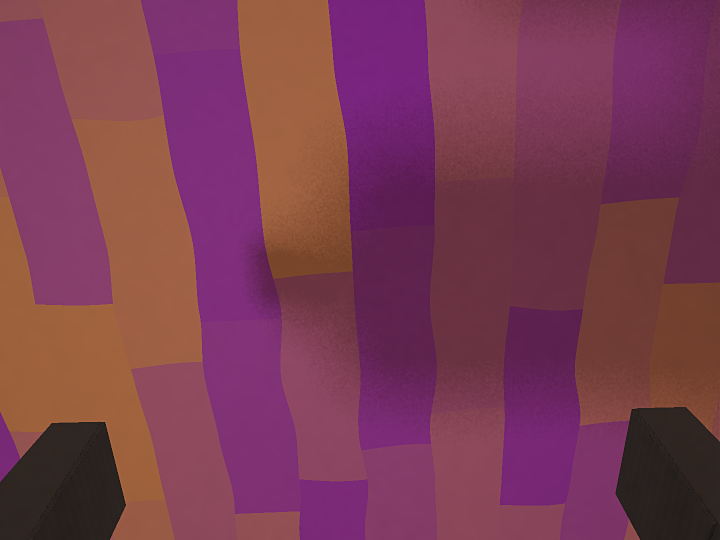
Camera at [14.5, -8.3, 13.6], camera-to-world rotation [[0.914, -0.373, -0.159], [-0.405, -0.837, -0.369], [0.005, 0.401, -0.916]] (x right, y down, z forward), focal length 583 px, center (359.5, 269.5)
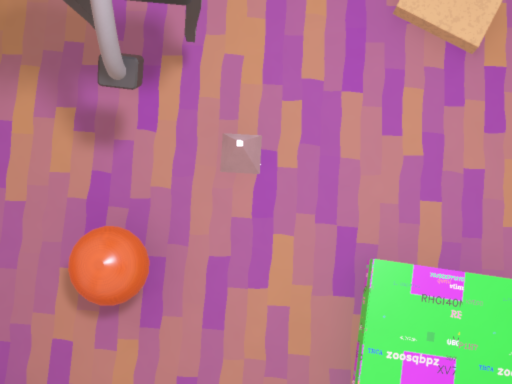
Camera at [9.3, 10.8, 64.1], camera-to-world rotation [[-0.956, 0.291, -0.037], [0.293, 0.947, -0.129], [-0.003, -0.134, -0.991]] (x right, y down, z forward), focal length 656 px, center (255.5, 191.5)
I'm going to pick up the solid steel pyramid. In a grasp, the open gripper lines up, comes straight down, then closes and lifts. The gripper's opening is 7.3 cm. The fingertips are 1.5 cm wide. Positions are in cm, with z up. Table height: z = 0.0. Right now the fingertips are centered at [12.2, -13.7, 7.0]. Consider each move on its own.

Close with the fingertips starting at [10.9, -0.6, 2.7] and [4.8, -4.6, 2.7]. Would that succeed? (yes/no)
no

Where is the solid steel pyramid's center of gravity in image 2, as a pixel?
[240, 150]

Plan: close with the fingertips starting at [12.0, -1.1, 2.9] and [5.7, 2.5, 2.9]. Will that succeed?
No.

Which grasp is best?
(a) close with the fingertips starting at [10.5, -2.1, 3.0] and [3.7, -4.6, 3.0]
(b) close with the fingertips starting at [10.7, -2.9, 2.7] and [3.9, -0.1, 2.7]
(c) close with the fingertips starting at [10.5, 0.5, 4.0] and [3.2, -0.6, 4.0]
(b)
